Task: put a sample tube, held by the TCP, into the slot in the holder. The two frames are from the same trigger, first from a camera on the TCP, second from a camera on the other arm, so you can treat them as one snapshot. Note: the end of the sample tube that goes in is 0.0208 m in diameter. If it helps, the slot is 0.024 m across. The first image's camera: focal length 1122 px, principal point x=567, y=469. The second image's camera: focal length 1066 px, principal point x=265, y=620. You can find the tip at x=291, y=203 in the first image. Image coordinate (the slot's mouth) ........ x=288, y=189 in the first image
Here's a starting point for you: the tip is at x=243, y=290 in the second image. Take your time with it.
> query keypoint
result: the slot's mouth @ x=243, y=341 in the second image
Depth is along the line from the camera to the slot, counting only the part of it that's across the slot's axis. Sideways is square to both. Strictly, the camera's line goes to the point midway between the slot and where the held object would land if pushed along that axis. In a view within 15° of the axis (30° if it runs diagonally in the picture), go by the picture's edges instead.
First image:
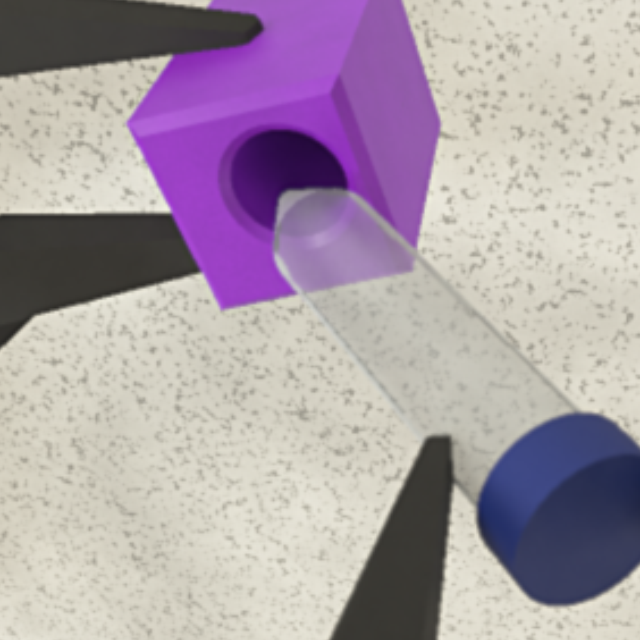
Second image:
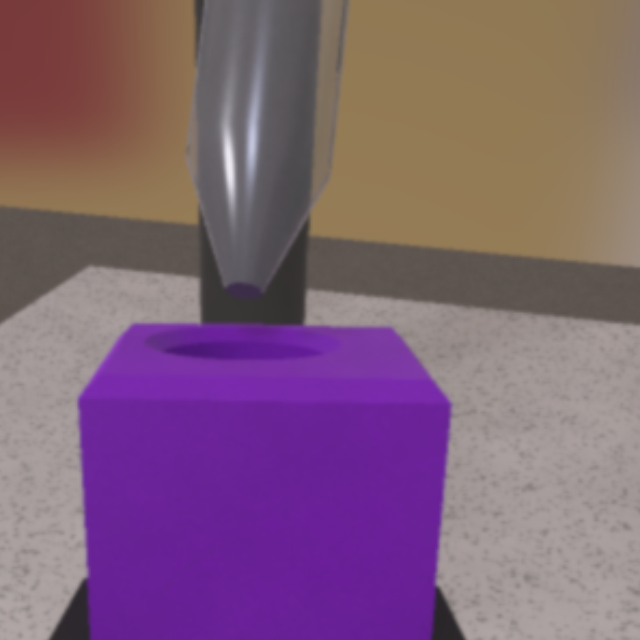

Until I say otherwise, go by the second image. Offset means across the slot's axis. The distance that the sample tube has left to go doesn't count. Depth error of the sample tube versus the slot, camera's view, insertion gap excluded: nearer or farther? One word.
farther
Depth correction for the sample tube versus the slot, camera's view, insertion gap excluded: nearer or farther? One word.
nearer
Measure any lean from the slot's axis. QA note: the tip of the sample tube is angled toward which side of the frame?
Left
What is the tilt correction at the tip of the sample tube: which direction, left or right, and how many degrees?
Right, 6°
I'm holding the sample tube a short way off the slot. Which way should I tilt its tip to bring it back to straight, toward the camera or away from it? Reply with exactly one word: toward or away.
away
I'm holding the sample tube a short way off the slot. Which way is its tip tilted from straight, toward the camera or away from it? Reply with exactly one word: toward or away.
toward
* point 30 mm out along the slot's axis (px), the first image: x=257, y=265
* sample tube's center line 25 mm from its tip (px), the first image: x=340, y=256
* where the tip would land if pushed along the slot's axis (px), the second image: x=243, y=339
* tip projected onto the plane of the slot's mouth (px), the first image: x=297, y=187
